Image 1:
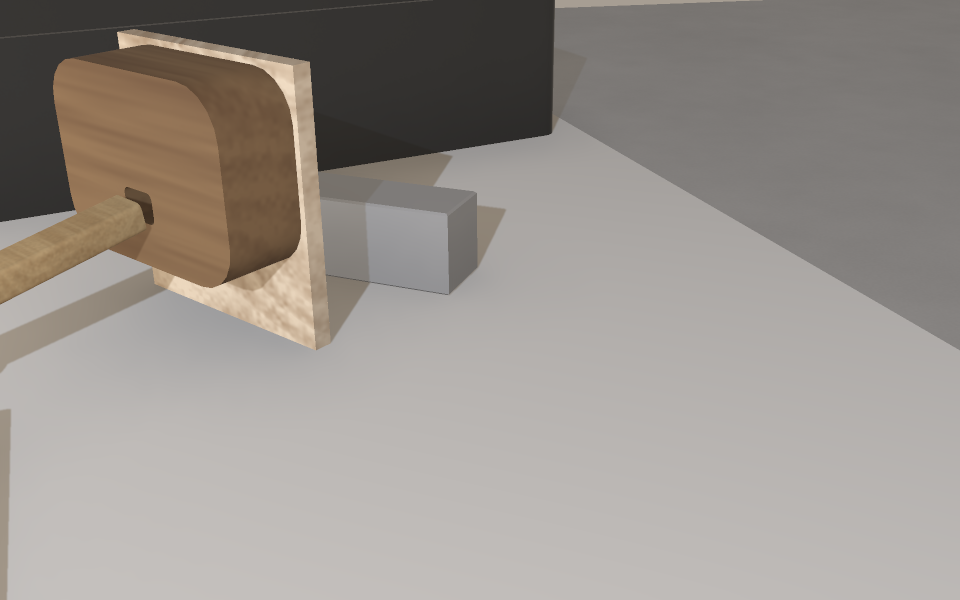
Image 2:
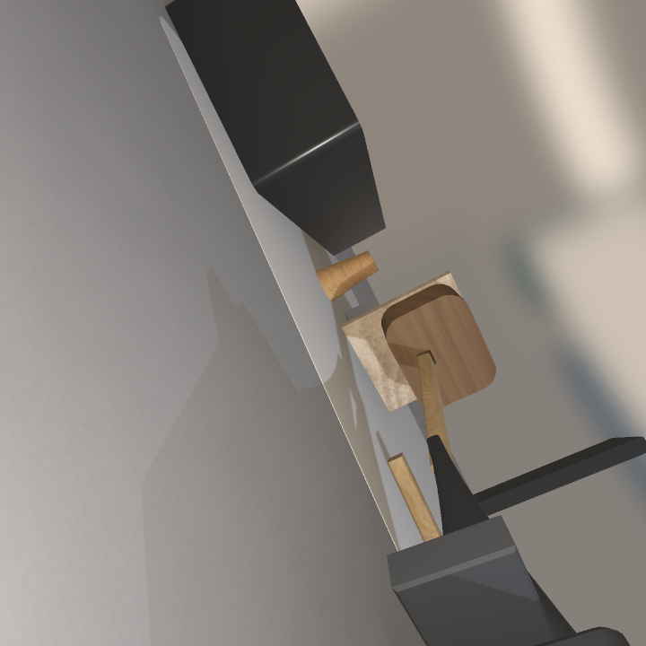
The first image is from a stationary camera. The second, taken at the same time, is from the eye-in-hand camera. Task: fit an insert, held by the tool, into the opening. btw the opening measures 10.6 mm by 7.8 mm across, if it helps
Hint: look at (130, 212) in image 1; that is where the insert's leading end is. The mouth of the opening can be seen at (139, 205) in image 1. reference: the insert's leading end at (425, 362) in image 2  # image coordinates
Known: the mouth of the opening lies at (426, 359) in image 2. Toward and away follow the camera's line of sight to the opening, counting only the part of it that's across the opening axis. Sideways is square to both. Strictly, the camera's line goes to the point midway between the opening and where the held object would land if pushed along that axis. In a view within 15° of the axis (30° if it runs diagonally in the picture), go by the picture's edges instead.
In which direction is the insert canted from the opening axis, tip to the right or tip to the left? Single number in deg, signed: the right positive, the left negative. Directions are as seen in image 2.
9
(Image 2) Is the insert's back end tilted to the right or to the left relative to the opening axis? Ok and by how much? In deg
9 deg left
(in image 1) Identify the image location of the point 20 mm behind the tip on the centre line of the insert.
(55, 249)
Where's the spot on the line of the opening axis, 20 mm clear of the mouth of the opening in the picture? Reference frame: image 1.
(61, 230)
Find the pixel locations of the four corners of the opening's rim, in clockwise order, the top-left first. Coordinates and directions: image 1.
(123, 185), (150, 194), (155, 226), (128, 216)
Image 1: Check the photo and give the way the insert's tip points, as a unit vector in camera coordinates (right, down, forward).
[0.61, -0.46, 0.64]
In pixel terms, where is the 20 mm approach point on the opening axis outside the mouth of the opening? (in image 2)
(435, 376)
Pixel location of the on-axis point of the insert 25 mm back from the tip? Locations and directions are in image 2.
(430, 387)
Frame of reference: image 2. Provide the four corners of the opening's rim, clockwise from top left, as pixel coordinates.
(416, 354), (429, 348), (437, 363), (424, 369)
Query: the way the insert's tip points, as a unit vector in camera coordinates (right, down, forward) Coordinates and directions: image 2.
[0.13, -0.41, 0.90]
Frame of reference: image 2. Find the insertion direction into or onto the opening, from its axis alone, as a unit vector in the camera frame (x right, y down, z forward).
[0.00, -0.34, 0.94]
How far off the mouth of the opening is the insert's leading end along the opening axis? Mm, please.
2 mm
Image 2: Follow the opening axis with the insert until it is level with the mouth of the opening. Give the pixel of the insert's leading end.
(425, 360)
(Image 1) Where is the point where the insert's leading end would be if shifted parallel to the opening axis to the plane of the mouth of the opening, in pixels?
(139, 209)
